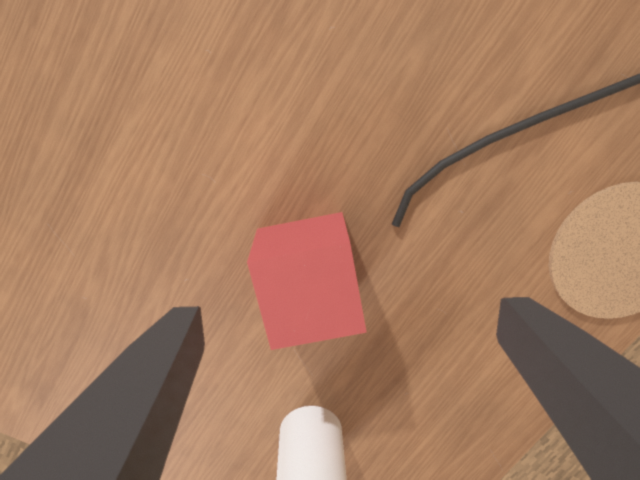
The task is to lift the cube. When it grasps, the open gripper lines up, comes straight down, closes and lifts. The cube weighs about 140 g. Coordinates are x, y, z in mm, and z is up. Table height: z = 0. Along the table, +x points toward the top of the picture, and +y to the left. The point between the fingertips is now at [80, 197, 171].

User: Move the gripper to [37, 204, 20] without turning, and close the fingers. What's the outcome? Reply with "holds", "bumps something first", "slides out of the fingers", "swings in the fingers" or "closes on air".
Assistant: holds
